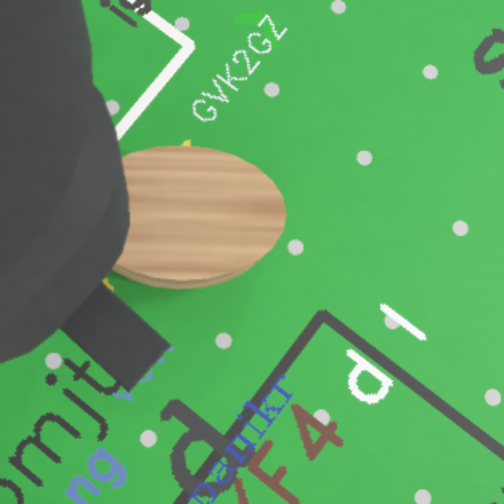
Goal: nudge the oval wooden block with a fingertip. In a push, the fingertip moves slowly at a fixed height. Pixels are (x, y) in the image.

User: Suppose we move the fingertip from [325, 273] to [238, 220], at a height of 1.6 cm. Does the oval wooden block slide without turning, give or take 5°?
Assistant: No.
